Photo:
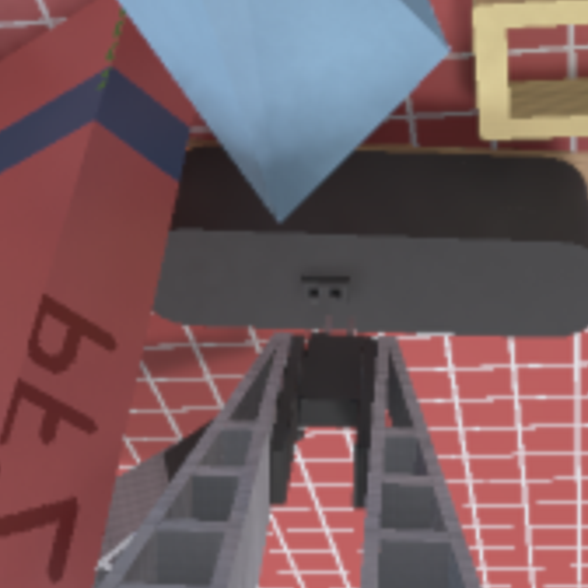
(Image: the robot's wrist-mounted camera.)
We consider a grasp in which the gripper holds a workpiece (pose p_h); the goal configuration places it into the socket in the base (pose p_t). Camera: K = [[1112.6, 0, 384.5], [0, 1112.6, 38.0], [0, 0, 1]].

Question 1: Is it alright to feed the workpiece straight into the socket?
No. Tilt the workpiece's back end 12° away from the camera, pivoting on its tip. Move the workpiece 3 mm left and 5 mm away from the camera. Then push it straight in.
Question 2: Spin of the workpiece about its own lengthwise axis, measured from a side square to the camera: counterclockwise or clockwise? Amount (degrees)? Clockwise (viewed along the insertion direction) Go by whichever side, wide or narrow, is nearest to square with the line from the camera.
Hard to tell from this view: somewhere between 0° and 38° counterclockwise. I'd look again from closer, or from another side.
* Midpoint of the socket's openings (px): [325, 293]
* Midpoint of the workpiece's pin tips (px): [341, 318]
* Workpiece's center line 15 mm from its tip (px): [333, 372]
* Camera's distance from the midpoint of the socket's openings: 18.7 cm
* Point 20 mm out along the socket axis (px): [315, 383]
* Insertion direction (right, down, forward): [0.03, -0.46, 0.89]
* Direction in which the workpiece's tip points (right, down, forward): [0.03, -0.26, 0.97]
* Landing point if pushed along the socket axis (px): [345, 270]
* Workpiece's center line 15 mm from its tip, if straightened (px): [334, 392]
